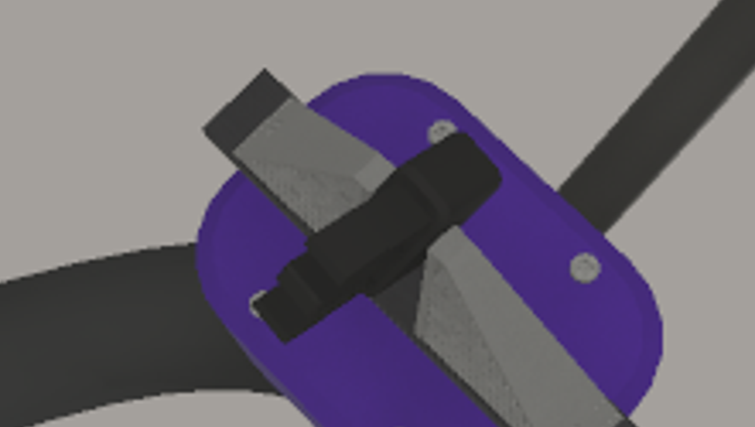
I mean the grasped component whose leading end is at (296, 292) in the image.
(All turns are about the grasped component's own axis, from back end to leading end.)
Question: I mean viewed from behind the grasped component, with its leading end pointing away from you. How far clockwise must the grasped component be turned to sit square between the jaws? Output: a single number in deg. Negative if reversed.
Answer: 6.7
